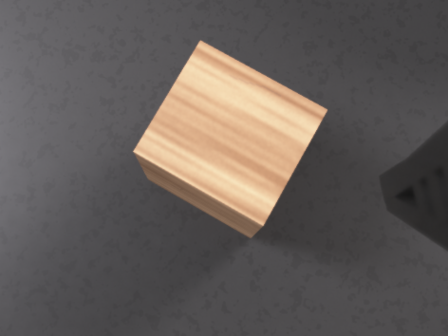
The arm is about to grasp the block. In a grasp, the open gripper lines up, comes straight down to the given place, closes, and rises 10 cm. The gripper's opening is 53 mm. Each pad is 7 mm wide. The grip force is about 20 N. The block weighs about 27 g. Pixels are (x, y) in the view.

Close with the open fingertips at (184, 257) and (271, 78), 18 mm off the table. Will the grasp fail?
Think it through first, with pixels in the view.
Way in: clear.
The fingers overlap it by 27 mm from their tips.
Width at the pads: 30 mm
Once gripped, the pads press on it head-on.
Weight: about 27 g
Center of mass: (227, 148), 2 mm horizontally from the middle of where it's gripped
The pads can hold that.
Answer: No
